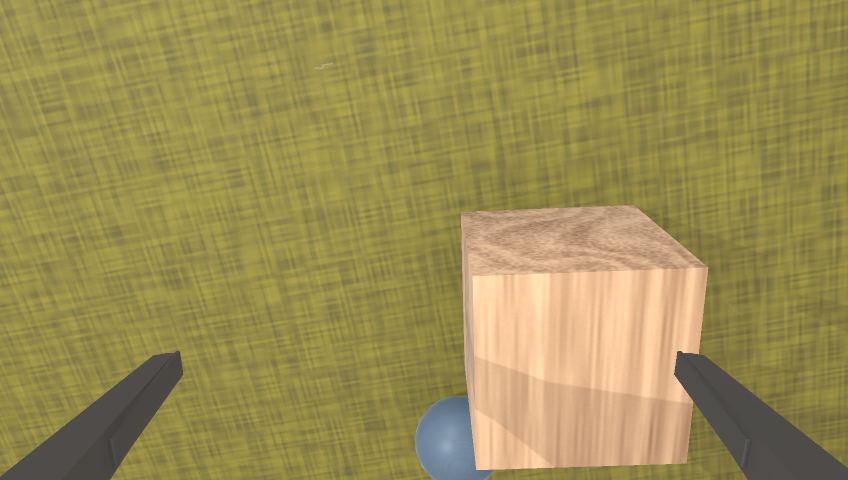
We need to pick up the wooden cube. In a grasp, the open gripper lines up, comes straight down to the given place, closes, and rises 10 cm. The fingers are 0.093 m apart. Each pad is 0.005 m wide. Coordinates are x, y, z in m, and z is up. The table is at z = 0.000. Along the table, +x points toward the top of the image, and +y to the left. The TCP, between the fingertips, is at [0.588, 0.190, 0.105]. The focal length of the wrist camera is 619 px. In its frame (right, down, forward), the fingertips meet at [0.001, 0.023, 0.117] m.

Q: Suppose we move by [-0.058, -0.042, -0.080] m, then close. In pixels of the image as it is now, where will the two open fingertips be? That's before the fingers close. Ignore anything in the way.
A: [414, 393] and [687, 393]

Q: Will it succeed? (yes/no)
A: yes

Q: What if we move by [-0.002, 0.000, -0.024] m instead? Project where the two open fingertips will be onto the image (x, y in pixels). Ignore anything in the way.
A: [222, 316] and [634, 316]

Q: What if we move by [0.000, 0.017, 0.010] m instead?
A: [65, 391] and [601, 391]

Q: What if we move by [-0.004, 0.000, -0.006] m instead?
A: [196, 364] and [660, 364]

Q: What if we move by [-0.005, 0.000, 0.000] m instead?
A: [185, 383] and [672, 383]

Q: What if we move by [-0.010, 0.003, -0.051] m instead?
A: [246, 300] and [589, 300]

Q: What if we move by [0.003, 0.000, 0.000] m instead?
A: [179, 346] and [677, 346]
